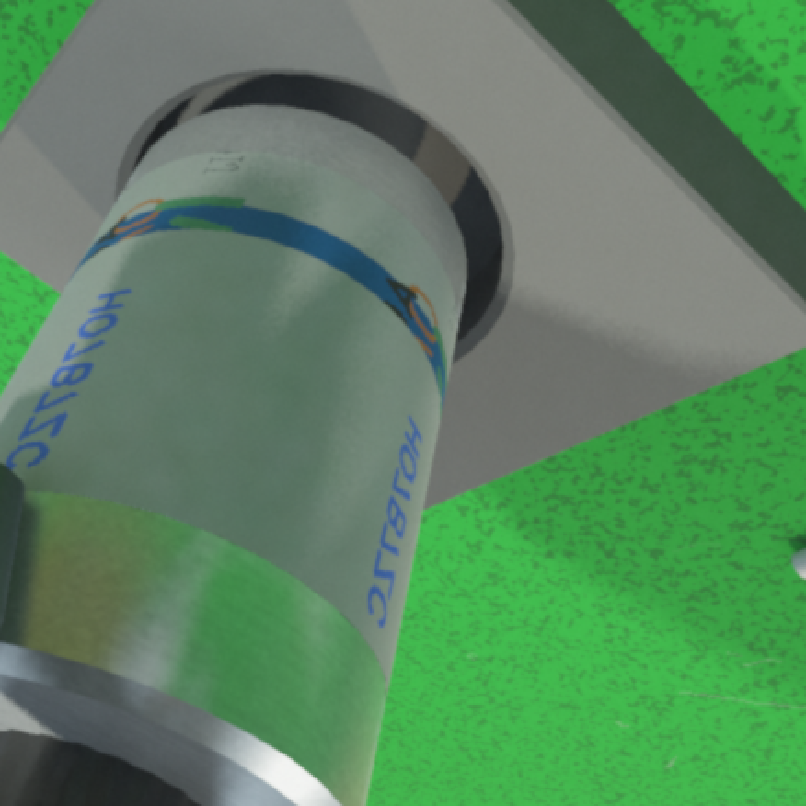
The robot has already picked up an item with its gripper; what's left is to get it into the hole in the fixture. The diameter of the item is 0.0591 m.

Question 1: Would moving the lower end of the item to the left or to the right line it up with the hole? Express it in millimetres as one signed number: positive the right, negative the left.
2.2
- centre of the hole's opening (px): [306, 252]
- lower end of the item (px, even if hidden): [293, 250]
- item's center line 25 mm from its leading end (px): [253, 354]
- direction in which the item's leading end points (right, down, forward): [0.26, -0.72, 0.65]
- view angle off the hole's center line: 43 degrees
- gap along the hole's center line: 1.5 mm
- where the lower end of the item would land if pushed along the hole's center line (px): [295, 245]
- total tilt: 0 degrees
